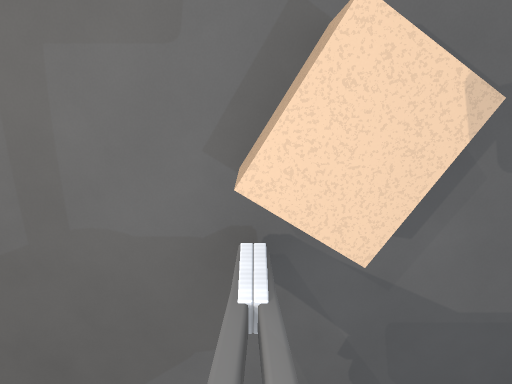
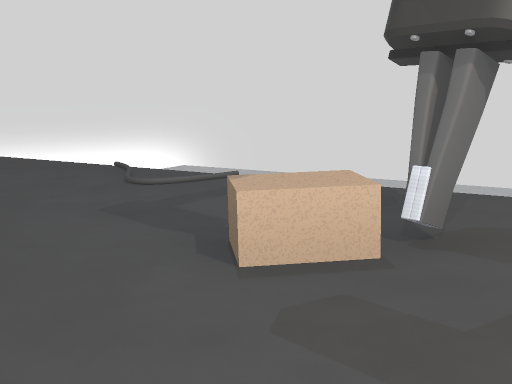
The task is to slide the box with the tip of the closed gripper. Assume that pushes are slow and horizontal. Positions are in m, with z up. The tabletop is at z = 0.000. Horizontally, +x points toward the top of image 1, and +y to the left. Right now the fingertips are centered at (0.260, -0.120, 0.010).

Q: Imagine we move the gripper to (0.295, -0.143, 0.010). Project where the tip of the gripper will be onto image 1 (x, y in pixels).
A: (305, 188)

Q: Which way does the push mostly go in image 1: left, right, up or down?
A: up

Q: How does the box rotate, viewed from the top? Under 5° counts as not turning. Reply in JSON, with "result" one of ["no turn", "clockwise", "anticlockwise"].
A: {"result": "no turn"}
